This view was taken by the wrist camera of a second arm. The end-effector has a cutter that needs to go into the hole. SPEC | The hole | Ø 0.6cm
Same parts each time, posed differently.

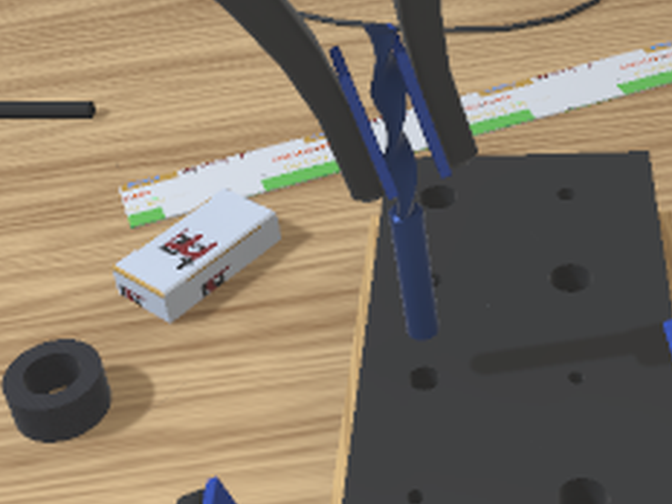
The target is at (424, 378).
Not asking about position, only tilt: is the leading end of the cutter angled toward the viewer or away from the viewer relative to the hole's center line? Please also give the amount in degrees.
0 deg
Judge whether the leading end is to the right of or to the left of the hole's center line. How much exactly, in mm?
Right, 0.7 mm
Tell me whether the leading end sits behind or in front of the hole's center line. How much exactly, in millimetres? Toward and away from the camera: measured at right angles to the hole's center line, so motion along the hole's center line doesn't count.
Behind, 1.5 mm
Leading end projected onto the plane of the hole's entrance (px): (427, 372)
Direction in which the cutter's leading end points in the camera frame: [0.13, 0.78, 0.61]
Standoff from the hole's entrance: 10.3 mm

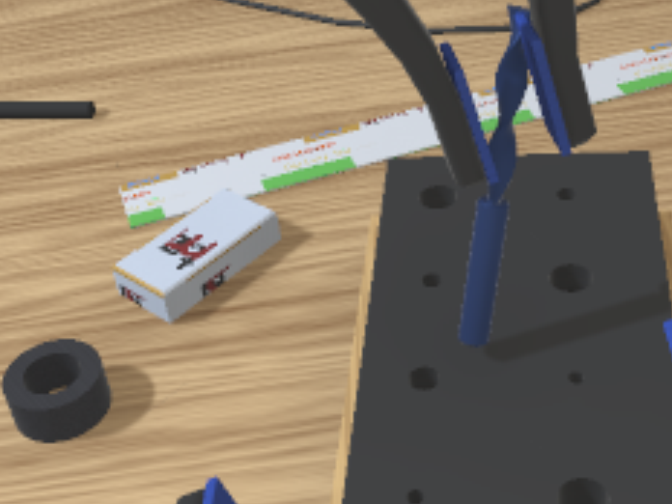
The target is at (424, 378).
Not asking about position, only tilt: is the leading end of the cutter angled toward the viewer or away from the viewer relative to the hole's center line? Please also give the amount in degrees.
Toward, 16 deg
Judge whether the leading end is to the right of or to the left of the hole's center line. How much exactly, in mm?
Right, 9.5 mm
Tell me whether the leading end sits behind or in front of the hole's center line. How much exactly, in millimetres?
Behind, 4.9 mm
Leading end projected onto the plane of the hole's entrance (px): (474, 355)
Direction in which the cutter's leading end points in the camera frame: [-0.10, 0.92, 0.37]
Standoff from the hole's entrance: 3.8 mm
